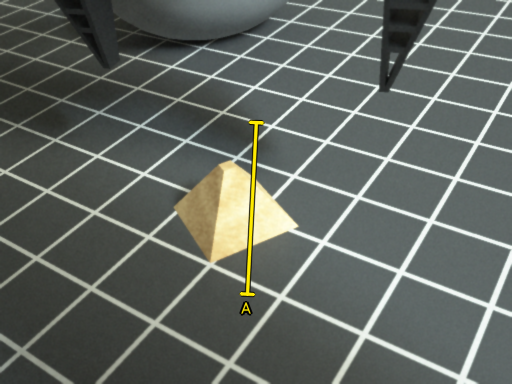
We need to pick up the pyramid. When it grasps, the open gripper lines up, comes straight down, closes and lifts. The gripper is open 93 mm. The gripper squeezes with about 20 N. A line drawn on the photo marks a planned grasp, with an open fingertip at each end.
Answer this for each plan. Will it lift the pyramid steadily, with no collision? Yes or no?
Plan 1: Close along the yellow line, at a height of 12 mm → No
